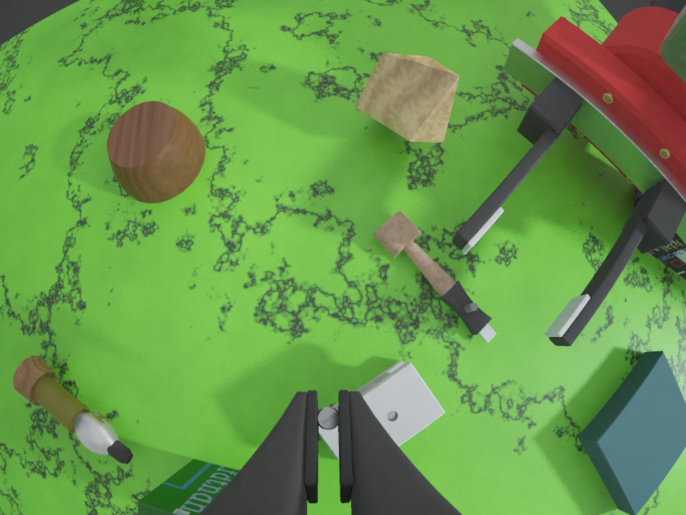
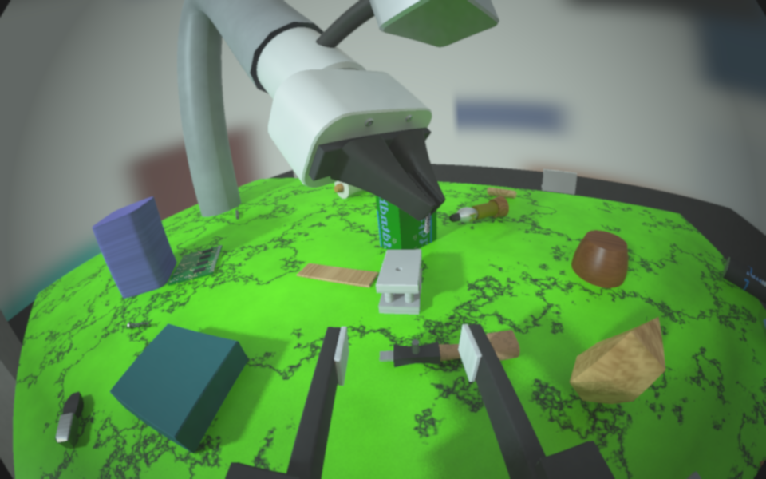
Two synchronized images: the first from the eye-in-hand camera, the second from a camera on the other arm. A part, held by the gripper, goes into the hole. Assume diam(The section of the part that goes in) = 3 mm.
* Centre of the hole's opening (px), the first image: [392, 416]
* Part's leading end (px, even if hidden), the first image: [317, 419]
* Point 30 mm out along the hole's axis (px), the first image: [412, 435]
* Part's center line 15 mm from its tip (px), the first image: [324, 418]
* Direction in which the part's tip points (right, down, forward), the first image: [-0.15, 0.43, 0.89]
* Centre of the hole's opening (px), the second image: [398, 269]
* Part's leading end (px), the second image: [426, 231]
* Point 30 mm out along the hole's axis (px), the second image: [395, 220]
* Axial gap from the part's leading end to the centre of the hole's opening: 14.6 mm
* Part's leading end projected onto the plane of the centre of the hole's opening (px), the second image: [427, 252]
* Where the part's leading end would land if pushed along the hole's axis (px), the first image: [318, 411]
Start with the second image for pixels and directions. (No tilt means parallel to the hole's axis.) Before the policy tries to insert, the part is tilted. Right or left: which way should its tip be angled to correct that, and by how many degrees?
Right, 4 degrees
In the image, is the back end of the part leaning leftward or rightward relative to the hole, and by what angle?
Rightward, 4°
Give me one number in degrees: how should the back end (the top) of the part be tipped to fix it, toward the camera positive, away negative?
-14°
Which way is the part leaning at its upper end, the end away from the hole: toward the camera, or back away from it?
Toward the camera
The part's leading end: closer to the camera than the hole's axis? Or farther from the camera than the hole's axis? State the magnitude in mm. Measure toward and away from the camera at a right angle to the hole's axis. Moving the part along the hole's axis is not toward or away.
17.9 mm farther
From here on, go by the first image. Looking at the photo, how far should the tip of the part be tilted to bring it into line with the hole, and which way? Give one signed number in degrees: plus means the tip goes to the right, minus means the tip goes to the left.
8°
